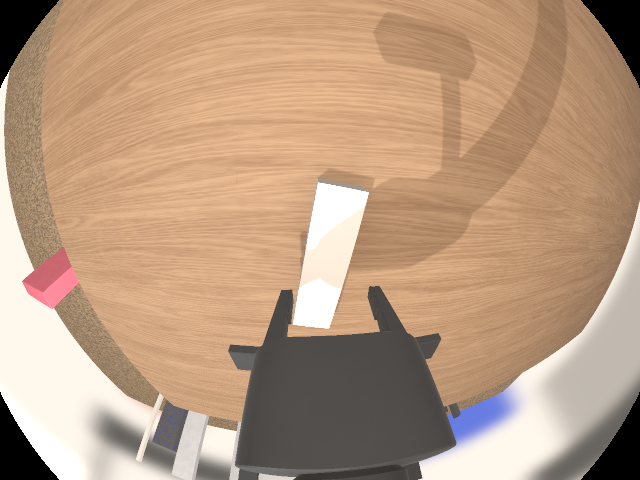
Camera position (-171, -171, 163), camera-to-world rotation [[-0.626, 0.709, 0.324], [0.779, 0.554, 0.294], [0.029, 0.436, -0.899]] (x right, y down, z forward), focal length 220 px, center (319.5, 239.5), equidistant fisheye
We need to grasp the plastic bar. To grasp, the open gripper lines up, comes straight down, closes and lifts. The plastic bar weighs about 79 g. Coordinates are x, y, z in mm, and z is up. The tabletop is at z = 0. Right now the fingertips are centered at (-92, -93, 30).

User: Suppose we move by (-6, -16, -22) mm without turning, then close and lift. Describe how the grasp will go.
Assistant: It's held firmly, and lifts cleanly.

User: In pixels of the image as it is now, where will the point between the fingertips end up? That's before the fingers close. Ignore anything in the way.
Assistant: (319, 263)

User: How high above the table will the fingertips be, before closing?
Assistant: 9 mm

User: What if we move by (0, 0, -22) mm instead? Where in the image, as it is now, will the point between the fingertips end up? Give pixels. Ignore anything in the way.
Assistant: (329, 277)

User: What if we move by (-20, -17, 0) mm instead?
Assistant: (331, 265)
